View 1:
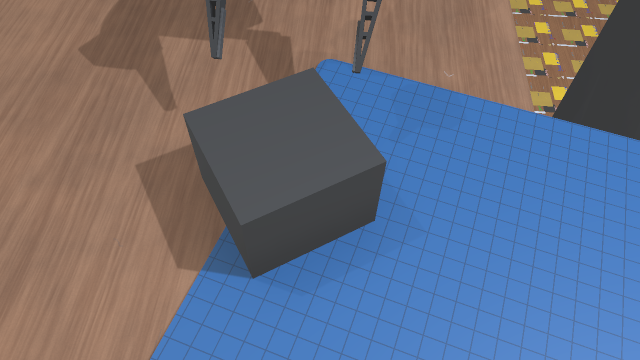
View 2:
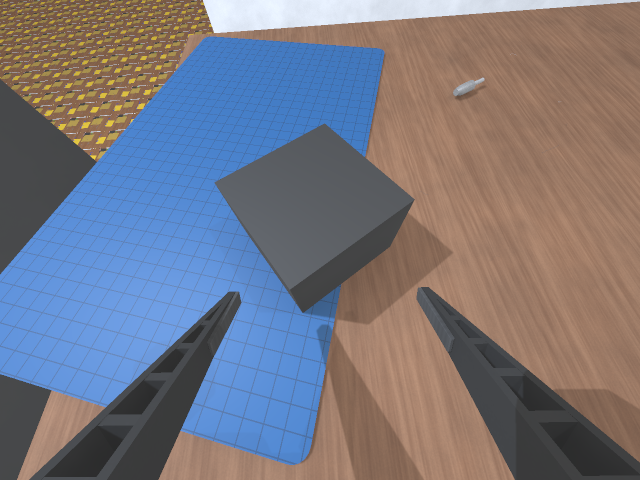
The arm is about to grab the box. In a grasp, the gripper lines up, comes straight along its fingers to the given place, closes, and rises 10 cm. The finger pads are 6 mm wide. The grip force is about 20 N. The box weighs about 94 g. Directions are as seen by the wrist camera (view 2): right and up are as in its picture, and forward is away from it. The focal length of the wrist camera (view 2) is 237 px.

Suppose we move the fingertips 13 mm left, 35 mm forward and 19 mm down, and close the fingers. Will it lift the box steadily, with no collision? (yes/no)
no

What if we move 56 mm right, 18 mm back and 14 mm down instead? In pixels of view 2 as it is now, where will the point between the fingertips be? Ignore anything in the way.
[478, 342]

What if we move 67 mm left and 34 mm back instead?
[113, 320]

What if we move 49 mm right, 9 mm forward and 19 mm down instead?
[427, 328]

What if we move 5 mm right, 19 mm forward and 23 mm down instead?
[335, 329]

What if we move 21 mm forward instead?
[326, 286]

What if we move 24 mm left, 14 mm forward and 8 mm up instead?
[279, 272]

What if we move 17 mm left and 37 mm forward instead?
[298, 280]
